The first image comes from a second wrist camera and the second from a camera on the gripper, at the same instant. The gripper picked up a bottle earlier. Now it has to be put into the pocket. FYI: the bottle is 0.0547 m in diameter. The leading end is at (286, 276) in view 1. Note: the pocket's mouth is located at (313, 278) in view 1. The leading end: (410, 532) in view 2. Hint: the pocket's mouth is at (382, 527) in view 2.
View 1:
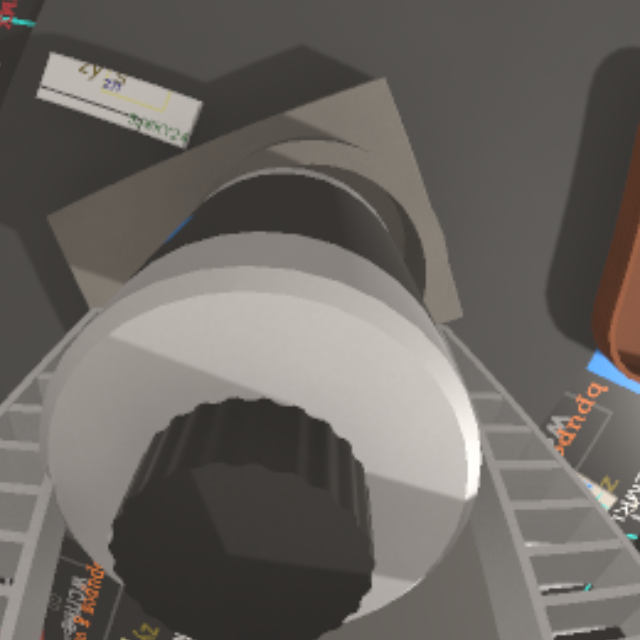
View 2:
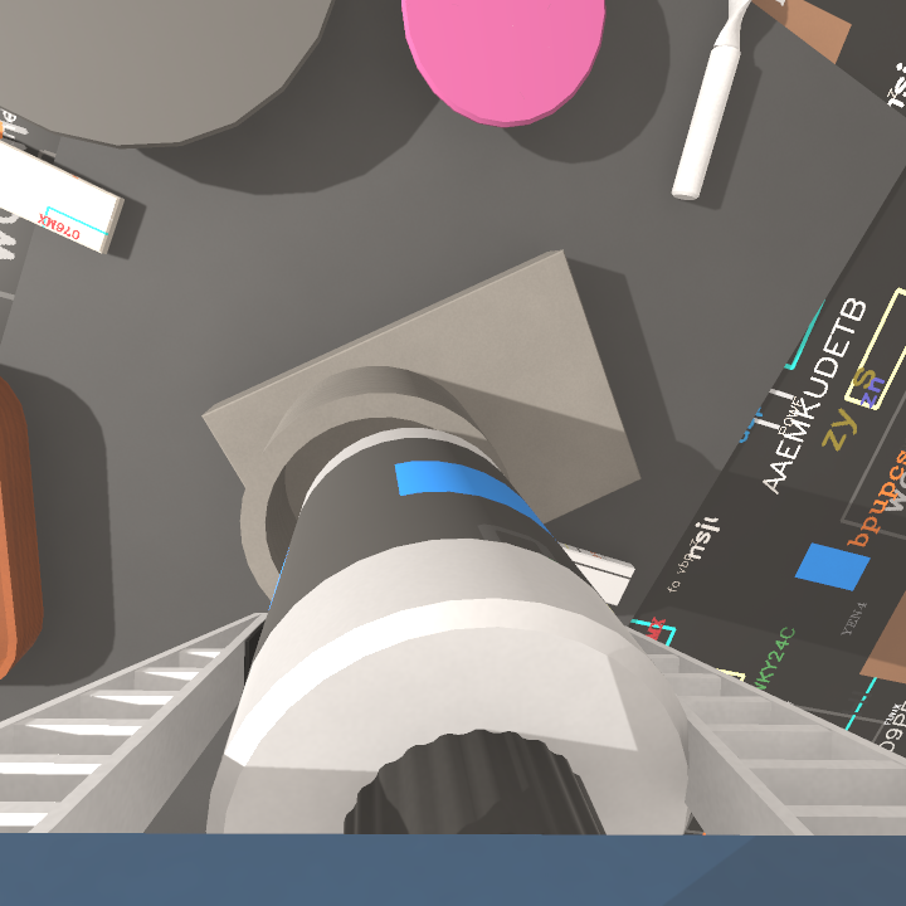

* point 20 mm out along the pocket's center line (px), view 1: (314, 302)
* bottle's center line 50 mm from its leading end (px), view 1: (273, 364)
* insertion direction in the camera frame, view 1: [0.15, -0.39, 0.91]
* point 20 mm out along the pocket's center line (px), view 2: (385, 564)
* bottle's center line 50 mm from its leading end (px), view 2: (432, 645)
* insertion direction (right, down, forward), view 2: [-0.14, -0.29, 0.95]
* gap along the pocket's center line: 2.4 mm
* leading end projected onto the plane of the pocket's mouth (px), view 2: (410, 528)
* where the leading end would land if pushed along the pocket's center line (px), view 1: (286, 274)
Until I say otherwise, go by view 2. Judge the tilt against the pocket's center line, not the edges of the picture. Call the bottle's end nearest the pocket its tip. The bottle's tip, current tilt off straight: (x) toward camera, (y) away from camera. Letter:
y
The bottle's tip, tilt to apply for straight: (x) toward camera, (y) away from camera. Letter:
x
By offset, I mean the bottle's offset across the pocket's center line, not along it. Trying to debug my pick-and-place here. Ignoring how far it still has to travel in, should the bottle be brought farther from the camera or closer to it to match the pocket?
Closer
